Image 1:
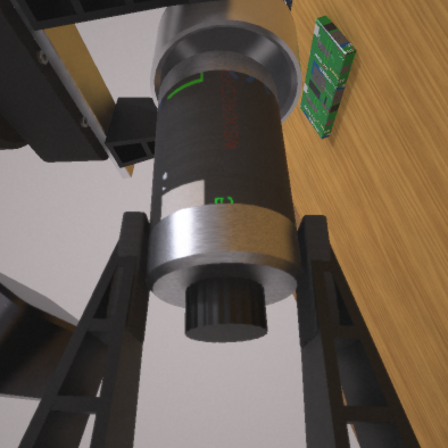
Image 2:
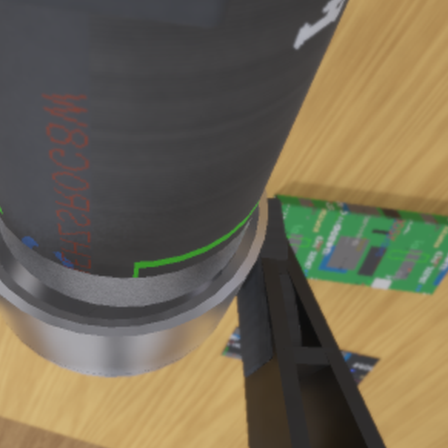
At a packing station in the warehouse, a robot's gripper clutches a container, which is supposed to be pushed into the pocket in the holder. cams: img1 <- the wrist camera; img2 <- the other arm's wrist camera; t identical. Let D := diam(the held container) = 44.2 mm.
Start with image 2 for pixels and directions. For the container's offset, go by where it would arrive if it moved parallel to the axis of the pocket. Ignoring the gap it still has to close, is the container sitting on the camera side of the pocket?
Yes

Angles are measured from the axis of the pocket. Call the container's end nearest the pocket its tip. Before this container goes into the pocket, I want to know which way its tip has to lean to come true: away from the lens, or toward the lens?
Away from the lens

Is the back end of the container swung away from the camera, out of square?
Yes

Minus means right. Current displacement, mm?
-1.4 mm

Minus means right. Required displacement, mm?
1.4 mm
